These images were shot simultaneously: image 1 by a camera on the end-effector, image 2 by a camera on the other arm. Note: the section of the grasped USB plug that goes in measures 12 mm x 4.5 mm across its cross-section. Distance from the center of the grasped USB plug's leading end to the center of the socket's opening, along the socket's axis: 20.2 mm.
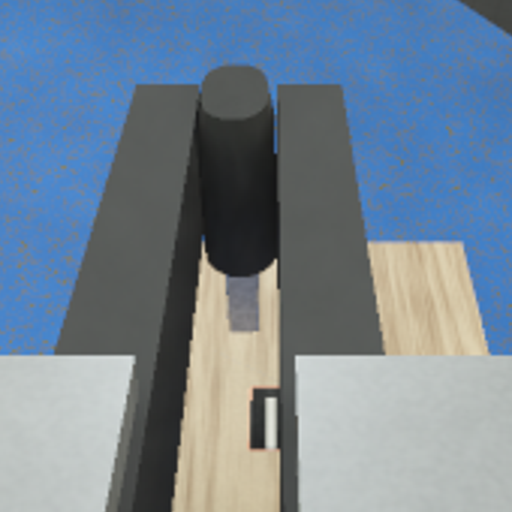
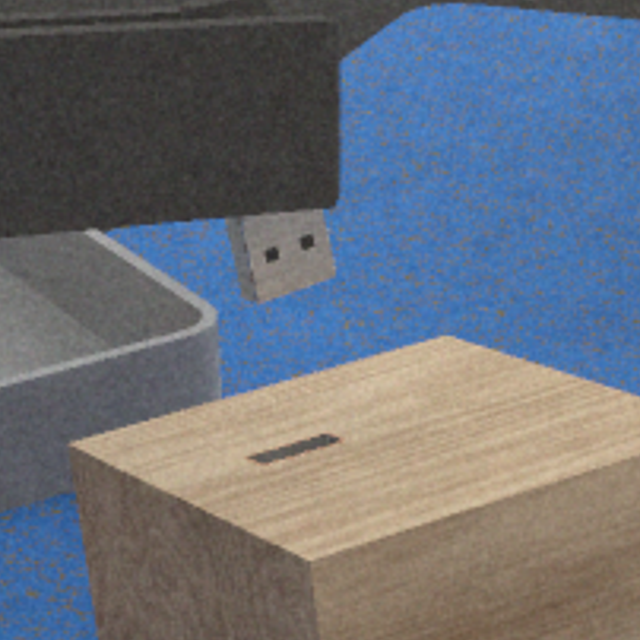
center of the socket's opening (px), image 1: (265, 417)
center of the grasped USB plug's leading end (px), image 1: (245, 301)
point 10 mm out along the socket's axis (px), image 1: (265, 370)
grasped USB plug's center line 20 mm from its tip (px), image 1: (240, 200)
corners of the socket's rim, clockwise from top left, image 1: (251, 387), (280, 387), (281, 450), (249, 450)
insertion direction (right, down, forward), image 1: [0.00, 0.88, 0.47]
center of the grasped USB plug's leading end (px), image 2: (290, 288)
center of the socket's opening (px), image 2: (295, 449)
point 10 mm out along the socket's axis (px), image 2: (286, 375)
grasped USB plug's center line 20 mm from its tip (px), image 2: (257, 138)
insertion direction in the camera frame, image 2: [0.12, 0.96, 0.26]
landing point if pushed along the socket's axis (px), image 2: (309, 436)
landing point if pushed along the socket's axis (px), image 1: (246, 398)
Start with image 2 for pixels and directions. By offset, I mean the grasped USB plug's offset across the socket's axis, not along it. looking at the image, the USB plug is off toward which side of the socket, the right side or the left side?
the right side
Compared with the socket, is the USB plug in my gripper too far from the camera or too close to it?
It's too far from the camera.
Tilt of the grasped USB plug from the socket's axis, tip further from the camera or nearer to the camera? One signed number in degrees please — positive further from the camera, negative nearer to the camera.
1
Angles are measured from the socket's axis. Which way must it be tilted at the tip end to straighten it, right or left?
left
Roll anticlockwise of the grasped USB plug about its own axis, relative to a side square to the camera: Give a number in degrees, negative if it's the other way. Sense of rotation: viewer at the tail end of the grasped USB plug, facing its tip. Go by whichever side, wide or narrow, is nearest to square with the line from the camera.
27
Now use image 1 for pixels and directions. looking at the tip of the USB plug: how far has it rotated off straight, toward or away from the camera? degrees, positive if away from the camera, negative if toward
+5°
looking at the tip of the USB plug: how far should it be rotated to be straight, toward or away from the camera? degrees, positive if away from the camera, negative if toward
-5°
